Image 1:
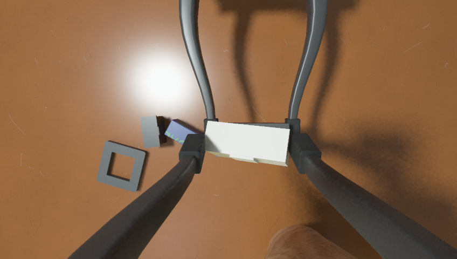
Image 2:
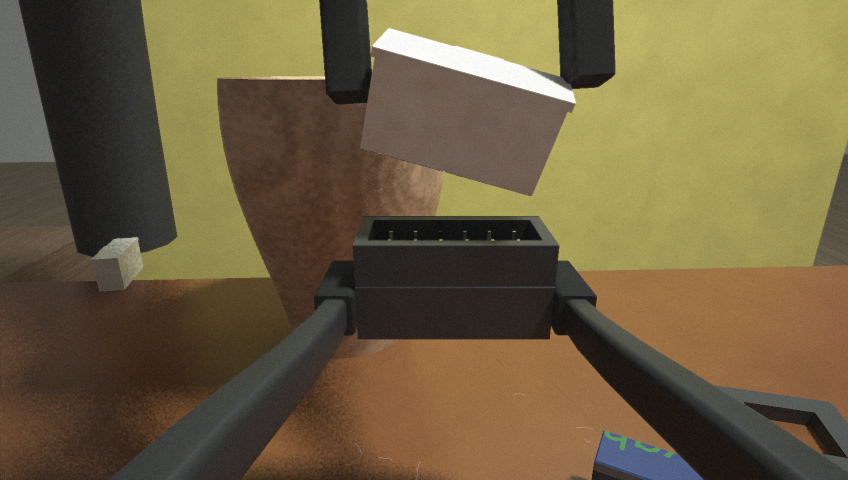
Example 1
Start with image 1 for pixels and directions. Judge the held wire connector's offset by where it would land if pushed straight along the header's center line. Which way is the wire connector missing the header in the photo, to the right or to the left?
It's missing it to the right.
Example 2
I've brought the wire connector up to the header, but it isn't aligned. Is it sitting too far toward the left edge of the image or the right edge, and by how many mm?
The right edge, 1 mm
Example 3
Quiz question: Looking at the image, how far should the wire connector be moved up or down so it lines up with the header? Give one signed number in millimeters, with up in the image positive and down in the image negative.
+3 mm
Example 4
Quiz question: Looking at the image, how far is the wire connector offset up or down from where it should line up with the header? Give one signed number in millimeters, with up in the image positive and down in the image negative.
-3 mm
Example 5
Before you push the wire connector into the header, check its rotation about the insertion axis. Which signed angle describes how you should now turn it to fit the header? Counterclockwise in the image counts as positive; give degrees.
+7°
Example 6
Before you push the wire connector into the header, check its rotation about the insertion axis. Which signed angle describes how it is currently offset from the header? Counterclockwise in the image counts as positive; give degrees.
-7°
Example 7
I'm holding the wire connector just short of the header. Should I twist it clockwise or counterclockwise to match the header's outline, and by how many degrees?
Counterclockwise, 7 degrees.
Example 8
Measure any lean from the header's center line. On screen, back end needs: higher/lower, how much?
Lower, 16°
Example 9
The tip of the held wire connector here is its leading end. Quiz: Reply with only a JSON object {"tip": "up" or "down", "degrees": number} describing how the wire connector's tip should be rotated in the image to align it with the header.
{"tip": "up", "degrees": 16}
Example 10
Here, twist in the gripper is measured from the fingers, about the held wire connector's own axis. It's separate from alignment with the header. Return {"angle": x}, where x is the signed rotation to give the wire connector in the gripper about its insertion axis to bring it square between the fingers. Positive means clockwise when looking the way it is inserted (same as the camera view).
{"angle": -10}
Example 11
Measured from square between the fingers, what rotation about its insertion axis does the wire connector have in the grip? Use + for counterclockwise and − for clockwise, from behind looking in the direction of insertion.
-10°
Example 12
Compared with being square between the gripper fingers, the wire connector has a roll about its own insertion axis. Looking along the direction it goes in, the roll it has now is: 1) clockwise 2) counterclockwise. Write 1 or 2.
1
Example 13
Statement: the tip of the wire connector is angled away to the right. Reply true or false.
true
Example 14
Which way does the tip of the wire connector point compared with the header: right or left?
Right
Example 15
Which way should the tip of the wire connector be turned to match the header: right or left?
Left
